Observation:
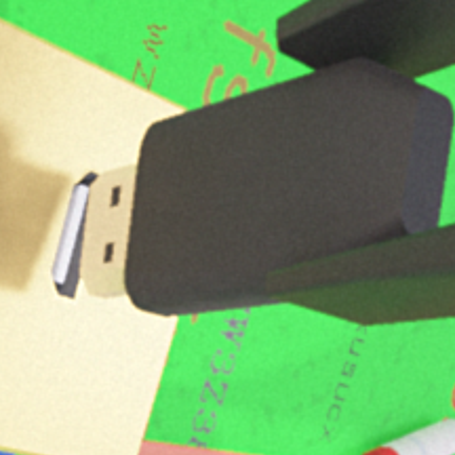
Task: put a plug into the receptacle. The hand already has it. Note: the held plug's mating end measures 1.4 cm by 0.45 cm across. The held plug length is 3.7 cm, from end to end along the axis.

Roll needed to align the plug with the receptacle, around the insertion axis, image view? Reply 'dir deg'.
cw 3

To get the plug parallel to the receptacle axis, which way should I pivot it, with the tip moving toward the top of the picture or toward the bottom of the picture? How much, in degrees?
9° up

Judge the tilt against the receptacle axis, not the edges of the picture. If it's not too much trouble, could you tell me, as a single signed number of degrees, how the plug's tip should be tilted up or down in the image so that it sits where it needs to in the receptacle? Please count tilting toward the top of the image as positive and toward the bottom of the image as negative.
+9°

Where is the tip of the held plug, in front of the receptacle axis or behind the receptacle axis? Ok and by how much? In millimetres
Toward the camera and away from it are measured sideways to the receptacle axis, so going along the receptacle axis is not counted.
1 mm in front

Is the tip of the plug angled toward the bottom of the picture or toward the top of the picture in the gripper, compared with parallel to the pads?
up

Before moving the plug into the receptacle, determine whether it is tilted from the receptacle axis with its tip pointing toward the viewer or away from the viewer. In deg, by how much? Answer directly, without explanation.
2° toward

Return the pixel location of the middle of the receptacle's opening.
x=76, y=234

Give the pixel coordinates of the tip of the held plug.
x=96, y=234

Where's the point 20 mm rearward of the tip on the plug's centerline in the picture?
x=249, y=202

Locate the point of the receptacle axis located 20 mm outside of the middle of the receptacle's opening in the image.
x=213, y=236

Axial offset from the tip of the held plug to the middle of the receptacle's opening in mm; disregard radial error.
4 mm

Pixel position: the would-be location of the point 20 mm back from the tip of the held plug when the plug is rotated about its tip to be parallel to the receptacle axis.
x=241, y=236
